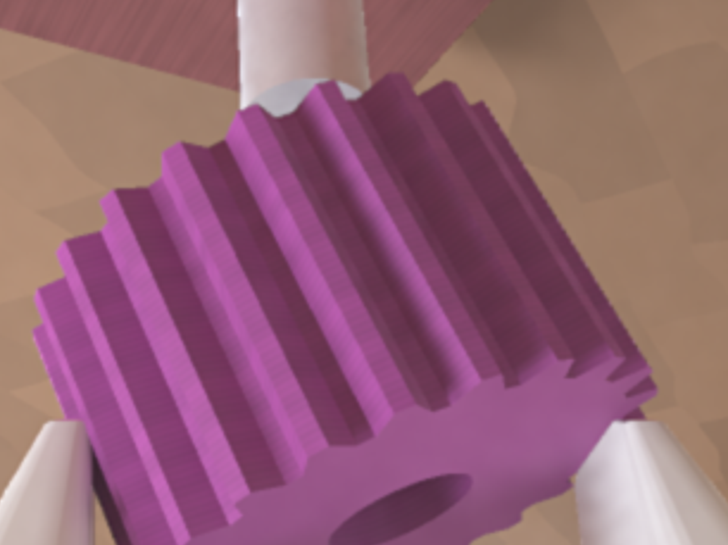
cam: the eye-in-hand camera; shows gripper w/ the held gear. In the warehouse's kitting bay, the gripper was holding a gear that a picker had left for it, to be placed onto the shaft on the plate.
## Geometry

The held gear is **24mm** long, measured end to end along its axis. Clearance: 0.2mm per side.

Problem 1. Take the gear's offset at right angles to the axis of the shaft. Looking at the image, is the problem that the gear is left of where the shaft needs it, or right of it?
It's left of it.
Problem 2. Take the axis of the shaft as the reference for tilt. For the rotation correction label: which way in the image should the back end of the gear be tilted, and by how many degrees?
Left, 21°
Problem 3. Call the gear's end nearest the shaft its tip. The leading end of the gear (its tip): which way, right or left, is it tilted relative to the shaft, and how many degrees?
Left, 21°
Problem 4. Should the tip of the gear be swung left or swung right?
It should be swung right.
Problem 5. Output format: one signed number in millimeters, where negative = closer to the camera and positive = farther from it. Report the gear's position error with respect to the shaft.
-2.8
